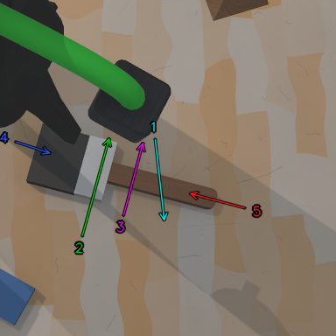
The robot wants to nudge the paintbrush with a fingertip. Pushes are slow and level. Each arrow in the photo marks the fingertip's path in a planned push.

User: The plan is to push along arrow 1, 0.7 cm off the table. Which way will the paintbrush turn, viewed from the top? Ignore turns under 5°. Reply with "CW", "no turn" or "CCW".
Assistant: CW
